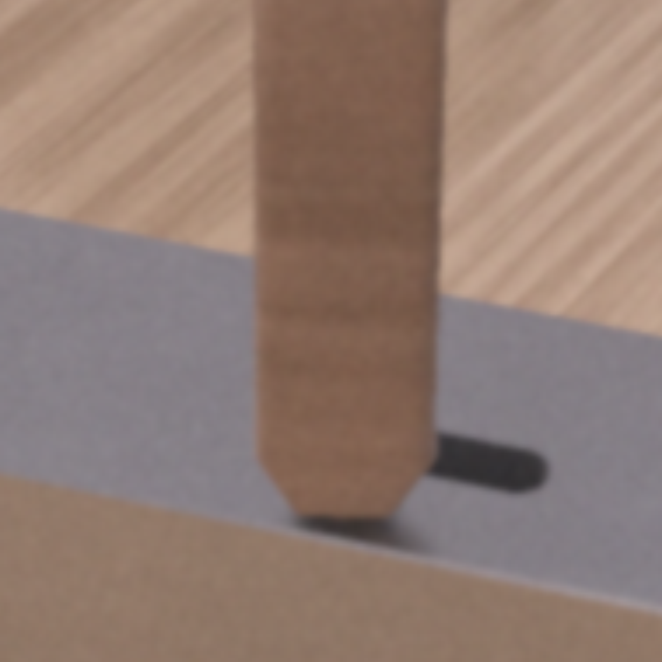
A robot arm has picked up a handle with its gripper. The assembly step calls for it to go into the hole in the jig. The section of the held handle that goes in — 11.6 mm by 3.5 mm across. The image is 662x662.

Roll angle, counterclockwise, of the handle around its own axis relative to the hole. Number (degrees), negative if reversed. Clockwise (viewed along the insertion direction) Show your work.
Across its lower end, its midline runs from (290, 505) to (397, 507)
Matched to the hole, that would run from (293, 496) to (395, 516)
So it's rolled about 18° counterclockwise
Answer: 18
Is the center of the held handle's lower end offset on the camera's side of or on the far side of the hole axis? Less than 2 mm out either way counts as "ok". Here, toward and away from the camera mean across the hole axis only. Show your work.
Lower end at (344, 506), hole at (457, 458)
Gap along the axis ≈ 0.9 mm
Pushed straight in, it lands at (344, 516)
Its miss has a component of 57.0 px towards the camera
Scale that way ≈ 10.09 px/mm
Offset = 57.0 / 10.09 = 5.6 mm
Answer: Camera's side
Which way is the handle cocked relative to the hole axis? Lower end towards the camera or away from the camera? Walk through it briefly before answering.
Lower end at (344, 506)
30 mm back along its center line: (349, 97)
If it were straight, that would be at (336, 130)
The difference has a component of 35.6 px away from the camera
At about 9.7 px/mm, that's 35.6 / 9.7 = 3.7 mm
Its tail end leans asin(3.7 / 30) = 7° that way, so its lower end points towards the camera
Answer: Towards
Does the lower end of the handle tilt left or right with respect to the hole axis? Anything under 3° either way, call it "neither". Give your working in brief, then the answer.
Lower end at (344, 506)
30 mm back along its center line: (349, 97)
If it were straight, that would be at (336, 130)
The difference has a component of 11.6 px right
At about 16.66 px/mm, that's 11.6 / 16.66 = 0.7 mm
Its tail end leans asin(0.7 / 30) = 1° that way, so its lower end points left
Answer: neither
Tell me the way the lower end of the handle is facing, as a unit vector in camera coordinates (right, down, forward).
[-0.02, 0.85, 0.53]
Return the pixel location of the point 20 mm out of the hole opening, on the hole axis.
(459, 217)
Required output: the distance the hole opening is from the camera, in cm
24.3 cm
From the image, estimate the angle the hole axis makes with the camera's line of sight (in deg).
49°
